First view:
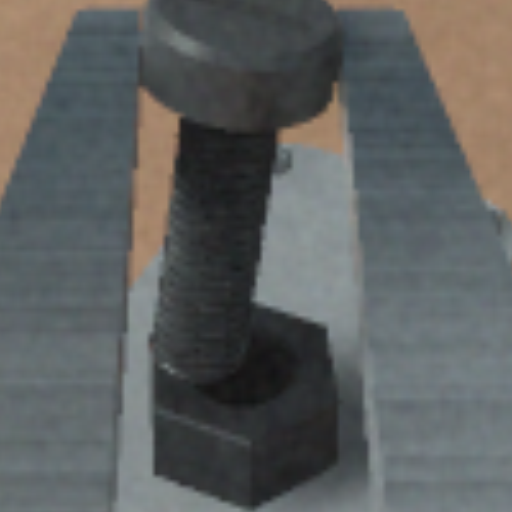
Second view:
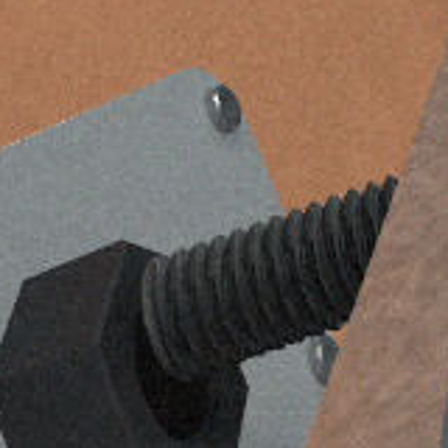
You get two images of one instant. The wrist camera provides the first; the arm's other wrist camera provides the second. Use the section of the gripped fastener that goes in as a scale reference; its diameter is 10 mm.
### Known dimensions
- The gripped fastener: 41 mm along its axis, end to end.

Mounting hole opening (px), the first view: (242, 364)
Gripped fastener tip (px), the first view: (197, 352)
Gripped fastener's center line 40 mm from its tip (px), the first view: (244, 20)
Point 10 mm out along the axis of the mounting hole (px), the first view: (242, 293)
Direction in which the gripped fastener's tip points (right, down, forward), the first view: [-0.12, 0.88, 0.45]
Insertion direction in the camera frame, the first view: [0.00, 0.85, 0.53]
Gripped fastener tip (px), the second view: (167, 320)
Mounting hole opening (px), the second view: (178, 368)
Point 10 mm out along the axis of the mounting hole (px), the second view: (288, 324)
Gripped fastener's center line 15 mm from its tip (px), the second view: (347, 258)
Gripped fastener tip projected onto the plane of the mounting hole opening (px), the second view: (146, 328)
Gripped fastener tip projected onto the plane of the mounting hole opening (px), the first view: (198, 366)
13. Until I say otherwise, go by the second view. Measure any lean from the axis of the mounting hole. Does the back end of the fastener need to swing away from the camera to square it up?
No
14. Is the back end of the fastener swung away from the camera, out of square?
Yes
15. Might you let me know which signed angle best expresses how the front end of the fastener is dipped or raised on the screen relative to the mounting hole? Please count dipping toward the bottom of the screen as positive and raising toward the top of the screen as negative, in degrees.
-3°
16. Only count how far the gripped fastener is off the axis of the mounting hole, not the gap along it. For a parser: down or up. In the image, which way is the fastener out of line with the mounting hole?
up
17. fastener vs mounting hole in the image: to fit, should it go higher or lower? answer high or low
low
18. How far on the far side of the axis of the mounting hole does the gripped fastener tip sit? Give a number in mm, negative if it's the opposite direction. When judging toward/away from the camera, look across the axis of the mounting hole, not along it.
-3
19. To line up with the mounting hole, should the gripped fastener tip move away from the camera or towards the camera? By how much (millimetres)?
Away, 3 mm
